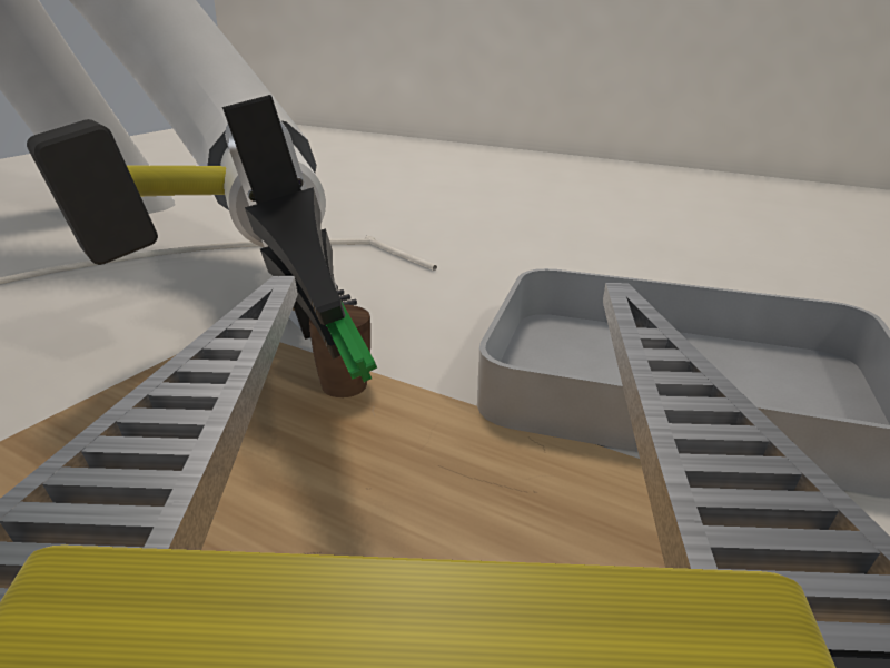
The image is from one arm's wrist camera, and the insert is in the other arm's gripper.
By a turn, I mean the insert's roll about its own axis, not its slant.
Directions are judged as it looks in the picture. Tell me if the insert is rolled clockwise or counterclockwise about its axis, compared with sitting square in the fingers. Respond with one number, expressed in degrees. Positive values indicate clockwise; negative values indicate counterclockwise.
-4.8
